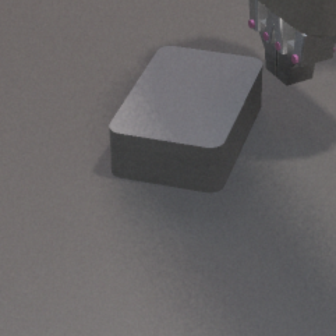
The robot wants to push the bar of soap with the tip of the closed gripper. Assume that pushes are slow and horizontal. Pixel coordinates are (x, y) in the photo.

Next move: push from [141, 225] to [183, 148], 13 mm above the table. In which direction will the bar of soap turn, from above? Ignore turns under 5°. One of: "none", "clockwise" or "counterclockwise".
none
